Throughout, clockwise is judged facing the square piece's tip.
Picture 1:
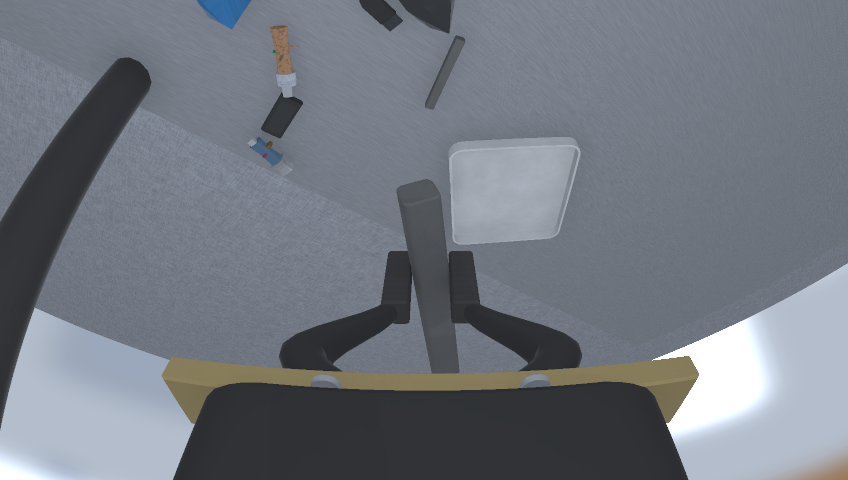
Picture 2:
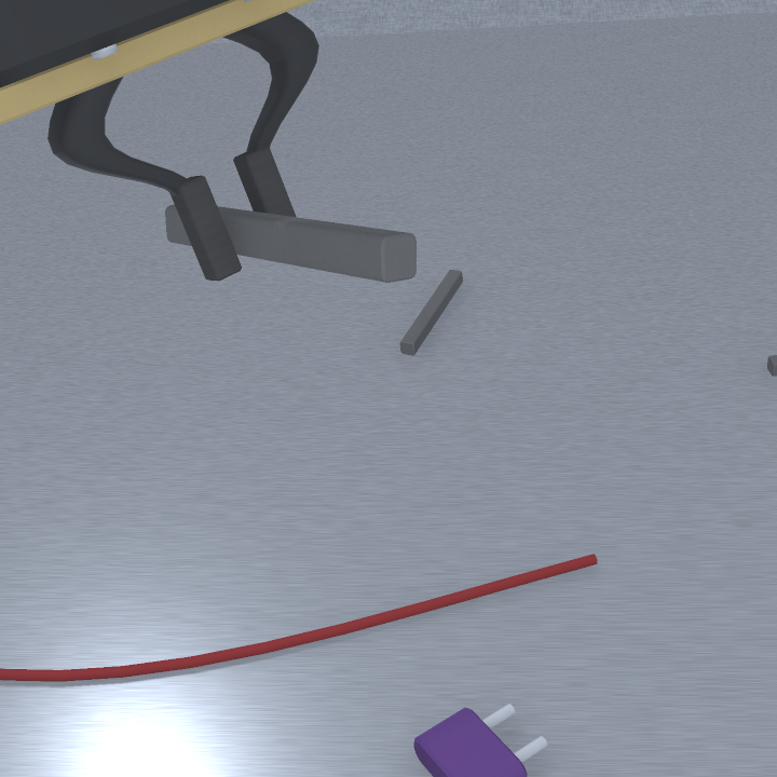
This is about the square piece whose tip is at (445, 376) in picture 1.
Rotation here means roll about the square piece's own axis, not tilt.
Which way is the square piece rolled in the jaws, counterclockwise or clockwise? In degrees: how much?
18° clockwise
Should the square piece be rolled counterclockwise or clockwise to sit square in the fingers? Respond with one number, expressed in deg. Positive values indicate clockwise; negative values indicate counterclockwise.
-18
